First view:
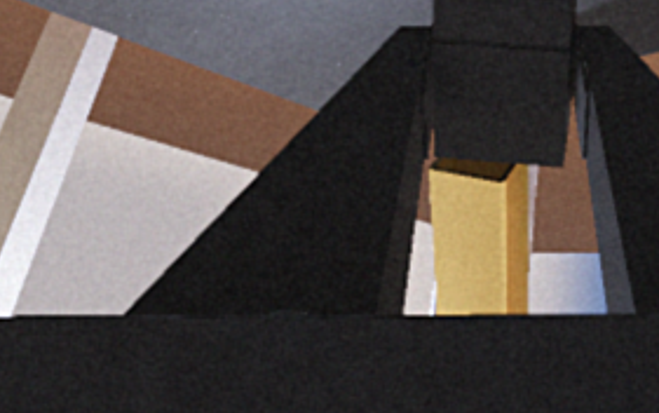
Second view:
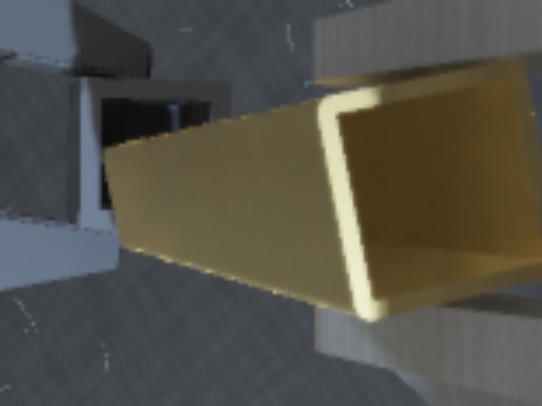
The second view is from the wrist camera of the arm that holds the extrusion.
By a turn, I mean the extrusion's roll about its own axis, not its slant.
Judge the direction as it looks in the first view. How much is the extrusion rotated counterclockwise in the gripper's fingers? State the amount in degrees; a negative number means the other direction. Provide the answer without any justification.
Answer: -11
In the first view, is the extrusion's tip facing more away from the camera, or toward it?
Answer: Toward
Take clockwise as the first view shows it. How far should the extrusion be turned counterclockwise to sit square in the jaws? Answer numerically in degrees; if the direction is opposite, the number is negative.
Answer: 11
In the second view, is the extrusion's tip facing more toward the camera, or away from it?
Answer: Away
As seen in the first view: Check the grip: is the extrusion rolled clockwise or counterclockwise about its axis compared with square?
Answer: Clockwise
